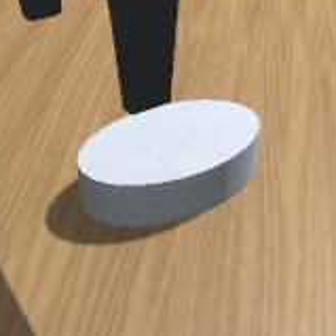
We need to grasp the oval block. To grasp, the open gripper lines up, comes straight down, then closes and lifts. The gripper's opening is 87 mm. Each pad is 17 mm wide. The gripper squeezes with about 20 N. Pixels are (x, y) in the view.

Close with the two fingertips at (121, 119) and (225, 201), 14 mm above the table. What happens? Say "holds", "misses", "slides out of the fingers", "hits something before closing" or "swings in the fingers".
holds
